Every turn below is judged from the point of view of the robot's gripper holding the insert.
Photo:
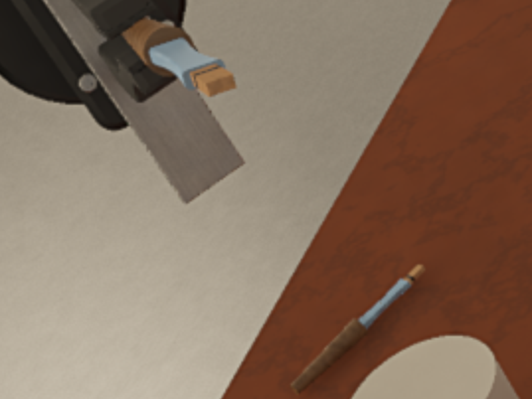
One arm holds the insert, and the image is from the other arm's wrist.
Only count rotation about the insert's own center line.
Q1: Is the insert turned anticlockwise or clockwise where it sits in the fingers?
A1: Anticlockwise
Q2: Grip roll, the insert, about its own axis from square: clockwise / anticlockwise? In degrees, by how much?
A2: 15.9 degrees anticlockwise
